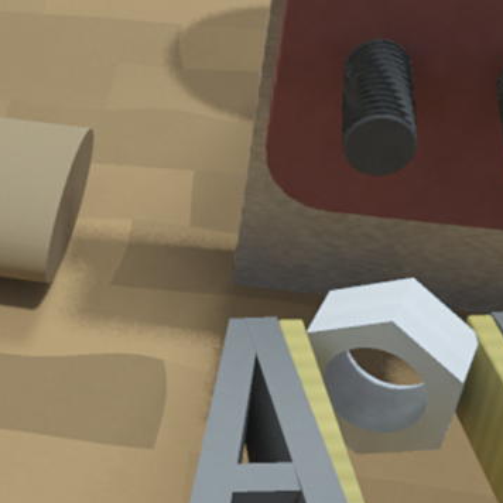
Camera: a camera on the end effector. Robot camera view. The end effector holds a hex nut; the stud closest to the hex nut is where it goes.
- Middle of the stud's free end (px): (379,147)
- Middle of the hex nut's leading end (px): (395,345)
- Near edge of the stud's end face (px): (378,116)
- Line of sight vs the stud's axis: 33°
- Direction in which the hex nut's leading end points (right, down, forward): [0.47, -0.56, 0.69]
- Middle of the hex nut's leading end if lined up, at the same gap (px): (387,352)
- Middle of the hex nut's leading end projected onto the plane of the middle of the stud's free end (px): (386,140)
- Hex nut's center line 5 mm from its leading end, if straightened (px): (396,385)
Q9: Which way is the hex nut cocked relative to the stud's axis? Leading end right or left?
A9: Right
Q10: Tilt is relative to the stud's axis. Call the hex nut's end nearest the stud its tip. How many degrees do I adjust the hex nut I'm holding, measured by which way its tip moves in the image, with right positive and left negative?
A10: -16°
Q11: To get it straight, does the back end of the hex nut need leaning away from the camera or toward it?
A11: Away from the camera
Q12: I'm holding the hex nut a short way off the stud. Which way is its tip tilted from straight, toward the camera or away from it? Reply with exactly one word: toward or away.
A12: away
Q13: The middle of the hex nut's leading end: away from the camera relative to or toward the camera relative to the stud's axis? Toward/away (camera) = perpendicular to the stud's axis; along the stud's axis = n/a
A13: Toward
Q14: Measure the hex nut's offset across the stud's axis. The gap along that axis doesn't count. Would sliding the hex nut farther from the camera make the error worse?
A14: No
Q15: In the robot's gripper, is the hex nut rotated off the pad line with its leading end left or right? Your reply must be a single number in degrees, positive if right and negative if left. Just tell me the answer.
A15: 29
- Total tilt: 18°
